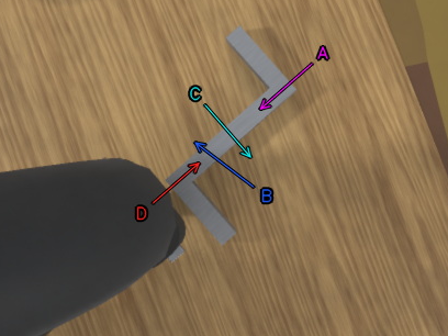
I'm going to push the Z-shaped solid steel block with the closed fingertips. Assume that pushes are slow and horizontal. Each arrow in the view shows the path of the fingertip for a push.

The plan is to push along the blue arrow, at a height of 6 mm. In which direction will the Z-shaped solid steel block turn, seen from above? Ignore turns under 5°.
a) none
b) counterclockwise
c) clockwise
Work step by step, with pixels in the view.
The push goes from [253, 186] to [195, 142].
In the view, it goes mostly left.
The center of mass is at [231, 135].
The push's line passes below the center of mass.
Pushing left, below the center of mass, turns it clockwise.
Answer: c
